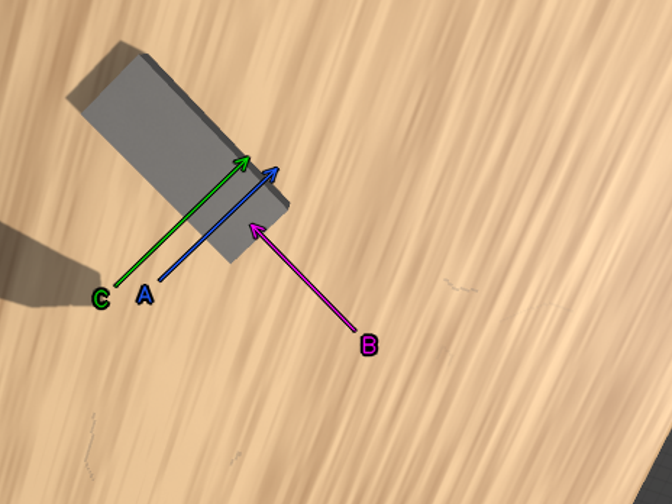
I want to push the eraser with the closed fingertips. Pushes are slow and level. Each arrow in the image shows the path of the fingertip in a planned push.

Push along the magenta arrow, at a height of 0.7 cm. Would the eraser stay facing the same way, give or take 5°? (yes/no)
yes
